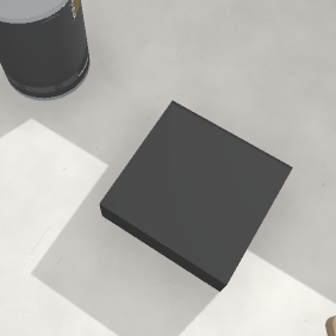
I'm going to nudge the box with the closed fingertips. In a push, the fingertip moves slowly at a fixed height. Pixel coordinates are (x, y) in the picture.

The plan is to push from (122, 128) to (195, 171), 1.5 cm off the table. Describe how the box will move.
It slides, and turns clockwise by about 20° (seen from above).
